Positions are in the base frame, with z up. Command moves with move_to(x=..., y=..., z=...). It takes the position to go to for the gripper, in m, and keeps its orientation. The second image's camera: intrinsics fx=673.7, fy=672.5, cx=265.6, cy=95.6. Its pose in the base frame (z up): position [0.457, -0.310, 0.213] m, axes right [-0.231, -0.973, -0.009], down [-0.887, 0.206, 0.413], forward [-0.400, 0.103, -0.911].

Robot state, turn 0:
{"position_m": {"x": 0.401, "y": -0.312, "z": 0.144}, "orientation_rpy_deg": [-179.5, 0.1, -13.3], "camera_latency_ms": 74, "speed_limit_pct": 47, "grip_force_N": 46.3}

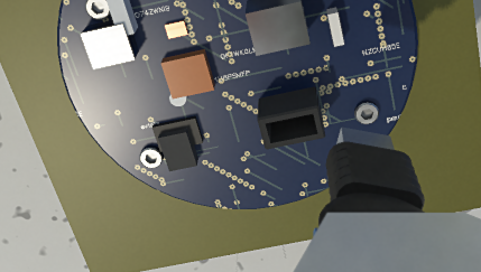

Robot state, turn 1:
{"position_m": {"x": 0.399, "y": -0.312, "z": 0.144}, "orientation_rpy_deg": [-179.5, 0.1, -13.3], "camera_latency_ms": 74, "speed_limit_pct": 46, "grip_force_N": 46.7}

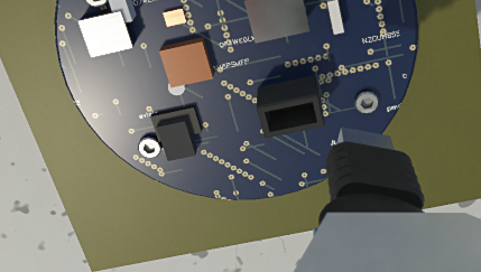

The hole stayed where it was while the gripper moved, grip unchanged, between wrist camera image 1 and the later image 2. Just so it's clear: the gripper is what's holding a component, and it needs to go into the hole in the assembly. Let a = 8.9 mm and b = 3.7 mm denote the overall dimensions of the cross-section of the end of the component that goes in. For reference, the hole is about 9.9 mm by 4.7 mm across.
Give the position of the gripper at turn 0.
{"x": 0.401, "y": -0.312, "z": 0.144}
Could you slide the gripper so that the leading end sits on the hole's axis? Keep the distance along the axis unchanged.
move_to(x=0.398, y=-0.299, z=0.144)
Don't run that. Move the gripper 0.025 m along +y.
move_to(x=0.399, y=-0.287, z=0.144)
